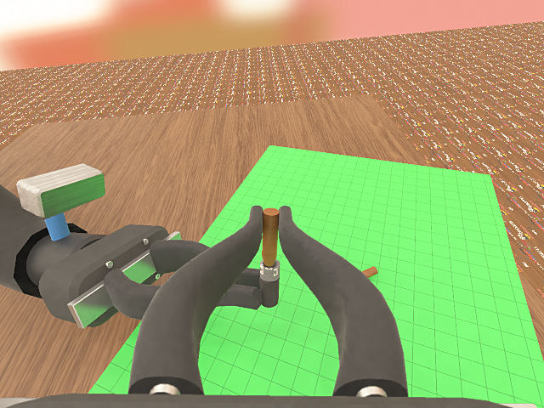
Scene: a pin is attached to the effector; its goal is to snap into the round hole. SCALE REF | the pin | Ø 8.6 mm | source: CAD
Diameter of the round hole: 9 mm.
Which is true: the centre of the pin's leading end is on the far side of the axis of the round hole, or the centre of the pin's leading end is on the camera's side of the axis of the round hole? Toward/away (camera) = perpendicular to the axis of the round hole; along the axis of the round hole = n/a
camera's side
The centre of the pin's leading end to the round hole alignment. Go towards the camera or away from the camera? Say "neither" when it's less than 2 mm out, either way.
away
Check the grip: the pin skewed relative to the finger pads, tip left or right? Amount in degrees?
left, 1°
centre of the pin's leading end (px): (269, 263)
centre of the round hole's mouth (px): (270, 263)
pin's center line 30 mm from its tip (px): (270, 218)
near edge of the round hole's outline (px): (269, 268)
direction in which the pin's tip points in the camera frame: [-0.04, 0.90, 0.44]
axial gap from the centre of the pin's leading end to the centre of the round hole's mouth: 2.5 mm
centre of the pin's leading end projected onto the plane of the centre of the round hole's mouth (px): (269, 266)
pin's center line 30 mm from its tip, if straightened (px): (270, 216)
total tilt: 3°
